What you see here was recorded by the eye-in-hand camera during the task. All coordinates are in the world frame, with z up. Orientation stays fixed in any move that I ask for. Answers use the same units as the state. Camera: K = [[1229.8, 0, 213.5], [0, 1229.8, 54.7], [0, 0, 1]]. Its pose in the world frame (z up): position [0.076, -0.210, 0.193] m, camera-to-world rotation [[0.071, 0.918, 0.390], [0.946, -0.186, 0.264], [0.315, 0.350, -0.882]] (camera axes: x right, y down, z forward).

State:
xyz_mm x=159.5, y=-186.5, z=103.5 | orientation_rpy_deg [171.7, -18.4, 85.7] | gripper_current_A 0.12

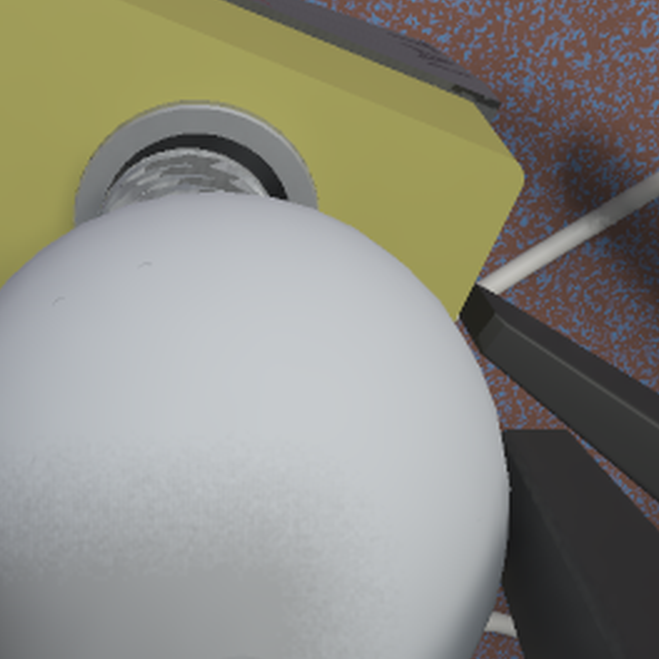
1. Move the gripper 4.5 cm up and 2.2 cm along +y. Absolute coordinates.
x=159.5, y=-164.5, z=148.5

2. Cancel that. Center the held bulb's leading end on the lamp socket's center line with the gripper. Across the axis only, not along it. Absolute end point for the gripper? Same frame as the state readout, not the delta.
x=159.4, y=-185.3, z=103.9
